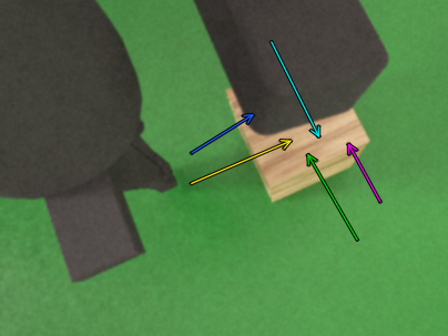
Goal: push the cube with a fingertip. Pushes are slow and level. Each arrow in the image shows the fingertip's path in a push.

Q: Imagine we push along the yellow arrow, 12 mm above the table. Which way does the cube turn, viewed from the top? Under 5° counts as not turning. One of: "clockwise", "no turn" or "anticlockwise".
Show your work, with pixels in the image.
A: The push goes from (190, 183) to (290, 141).
In the image, it goes mostly right.
The center of mass is at (294, 132). Projected to the push's height, it's at (294, 139).
The push's line passes through the center of mass.
Pushing right, through the center of mass, slides it with almost no turn.
Answer: no turn
